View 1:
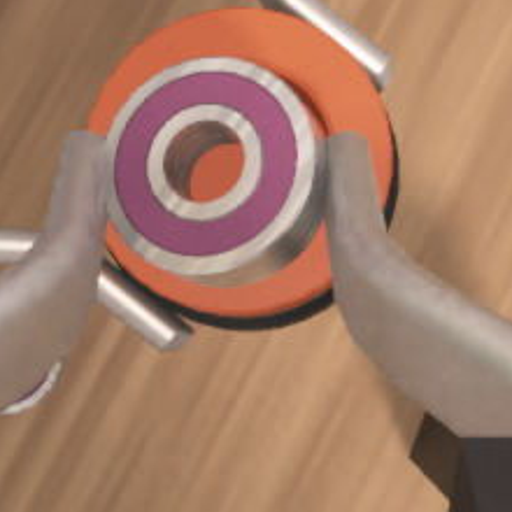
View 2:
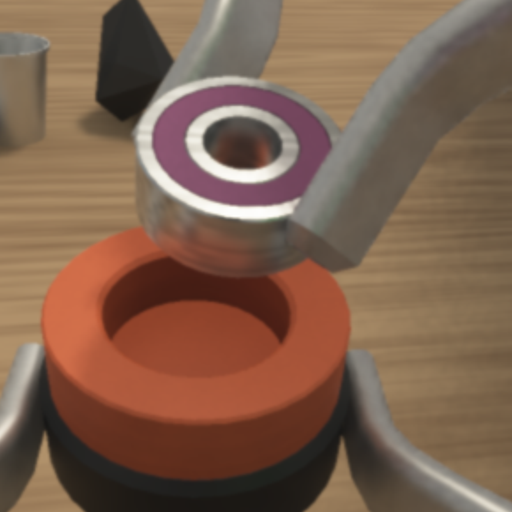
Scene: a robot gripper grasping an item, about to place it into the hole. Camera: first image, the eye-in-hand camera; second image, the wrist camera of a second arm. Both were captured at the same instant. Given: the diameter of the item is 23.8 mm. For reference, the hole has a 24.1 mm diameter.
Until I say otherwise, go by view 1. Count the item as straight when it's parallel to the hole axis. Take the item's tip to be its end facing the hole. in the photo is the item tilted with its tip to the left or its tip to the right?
right
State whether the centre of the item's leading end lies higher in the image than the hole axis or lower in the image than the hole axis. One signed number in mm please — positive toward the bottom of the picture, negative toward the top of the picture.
5.8
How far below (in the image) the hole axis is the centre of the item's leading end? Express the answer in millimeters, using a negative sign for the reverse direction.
5.8
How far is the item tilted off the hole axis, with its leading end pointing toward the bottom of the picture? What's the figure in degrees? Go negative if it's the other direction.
5
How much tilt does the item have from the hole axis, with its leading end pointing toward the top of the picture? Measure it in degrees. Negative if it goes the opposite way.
-5
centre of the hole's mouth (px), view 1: (235, 154)
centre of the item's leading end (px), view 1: (228, 182)
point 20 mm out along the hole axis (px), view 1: (218, 119)
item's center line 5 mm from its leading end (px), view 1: (215, 171)
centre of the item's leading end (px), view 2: (234, 201)
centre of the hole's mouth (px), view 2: (196, 306)
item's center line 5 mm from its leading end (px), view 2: (238, 170)
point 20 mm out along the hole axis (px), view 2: (199, 169)
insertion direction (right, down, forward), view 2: [-0.03, 0.74, 0.67]
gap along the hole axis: 13.3 mm
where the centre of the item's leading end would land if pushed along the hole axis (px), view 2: (229, 287)
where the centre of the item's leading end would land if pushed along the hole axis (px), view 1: (238, 200)
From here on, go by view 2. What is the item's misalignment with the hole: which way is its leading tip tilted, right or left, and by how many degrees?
Left, 3 degrees
